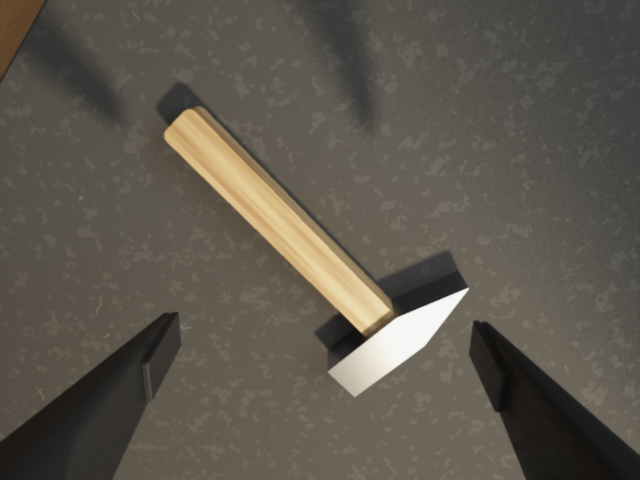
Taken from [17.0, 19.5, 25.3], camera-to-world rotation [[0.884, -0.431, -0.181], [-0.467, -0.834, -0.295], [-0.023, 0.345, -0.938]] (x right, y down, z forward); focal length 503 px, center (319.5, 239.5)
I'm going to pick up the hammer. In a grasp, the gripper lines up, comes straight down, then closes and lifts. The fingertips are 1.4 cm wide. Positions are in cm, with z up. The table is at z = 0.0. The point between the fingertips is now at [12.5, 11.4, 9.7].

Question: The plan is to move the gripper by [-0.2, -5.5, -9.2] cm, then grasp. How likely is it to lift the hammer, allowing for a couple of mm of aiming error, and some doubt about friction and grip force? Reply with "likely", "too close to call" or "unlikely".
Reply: likely
